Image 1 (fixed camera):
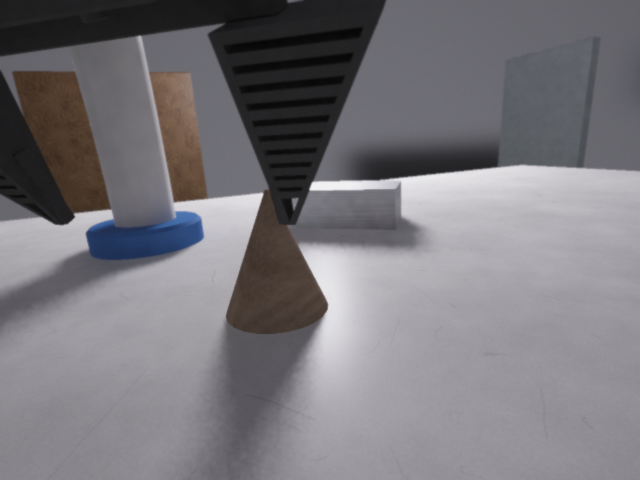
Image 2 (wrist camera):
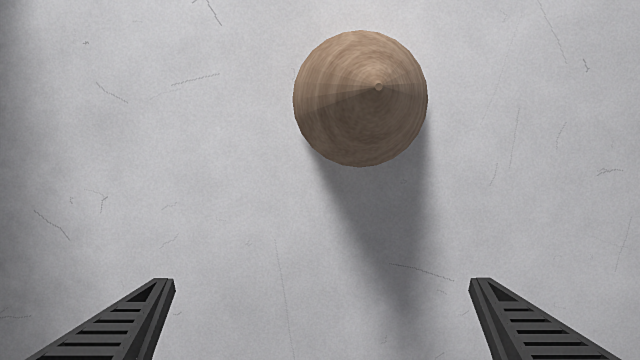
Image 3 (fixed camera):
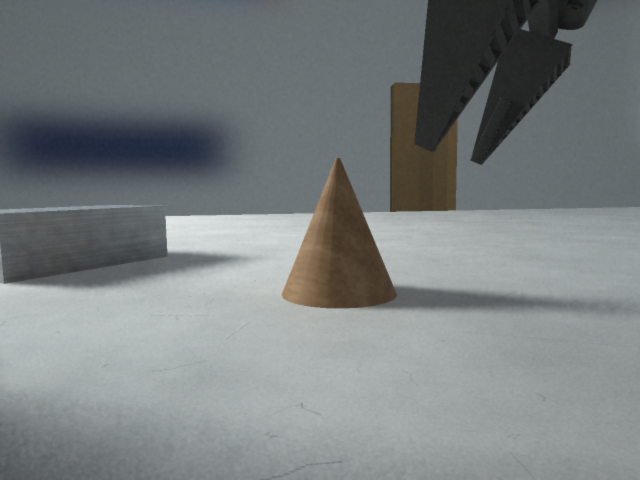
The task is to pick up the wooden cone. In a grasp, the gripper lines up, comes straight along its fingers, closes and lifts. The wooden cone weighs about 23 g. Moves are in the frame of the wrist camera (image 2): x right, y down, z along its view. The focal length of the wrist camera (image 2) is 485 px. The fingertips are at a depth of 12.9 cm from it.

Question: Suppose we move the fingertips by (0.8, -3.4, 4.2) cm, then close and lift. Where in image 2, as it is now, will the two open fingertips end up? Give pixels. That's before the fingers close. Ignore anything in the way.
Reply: (234, 163) and (456, 162)

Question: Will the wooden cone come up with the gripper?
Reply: No.

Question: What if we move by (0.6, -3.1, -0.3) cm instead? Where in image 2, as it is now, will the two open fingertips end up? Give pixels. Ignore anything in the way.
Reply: (192, 167) and (494, 166)
